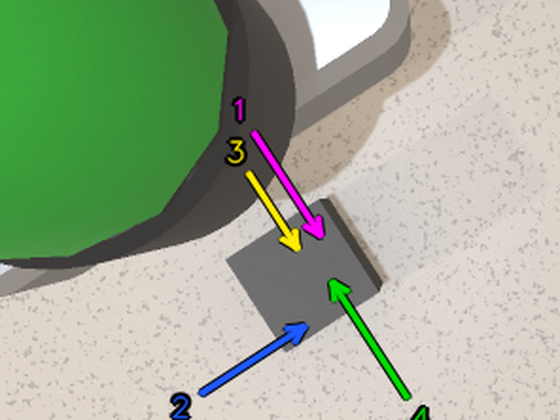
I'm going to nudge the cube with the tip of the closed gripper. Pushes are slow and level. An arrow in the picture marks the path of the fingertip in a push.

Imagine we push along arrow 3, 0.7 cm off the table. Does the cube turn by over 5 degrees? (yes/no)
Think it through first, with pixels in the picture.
The push goes from (249, 173) to (296, 247).
In the picture, it goes mostly down.
The center of mass is at (308, 271).
The push's line passes through the center of mass.
Pushing down, through the center of mass, slides it with almost no turn.
Answer: no
